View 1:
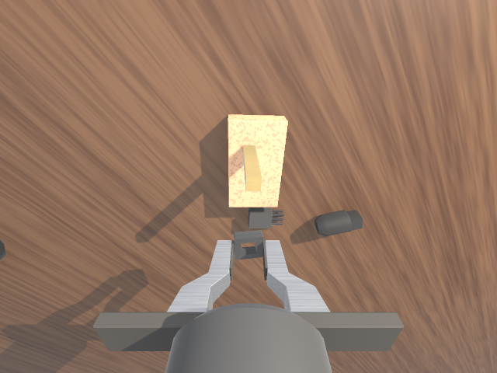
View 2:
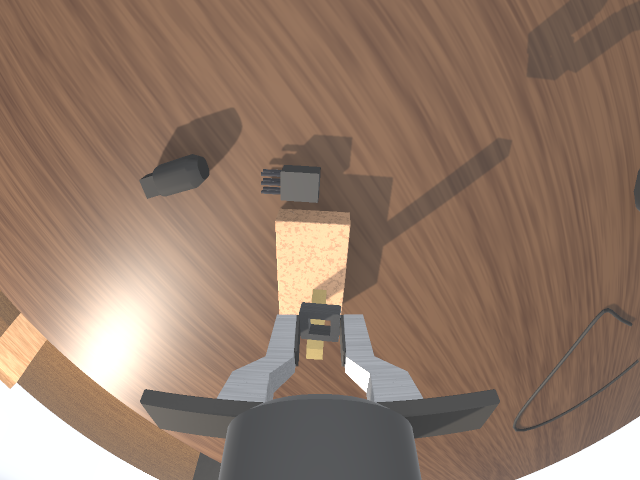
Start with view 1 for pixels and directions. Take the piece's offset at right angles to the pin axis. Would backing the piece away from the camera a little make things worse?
Yes
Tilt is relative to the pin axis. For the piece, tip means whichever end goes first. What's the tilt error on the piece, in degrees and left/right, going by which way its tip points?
5° left
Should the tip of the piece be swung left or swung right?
It should be swung right.
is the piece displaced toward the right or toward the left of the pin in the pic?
toward the left
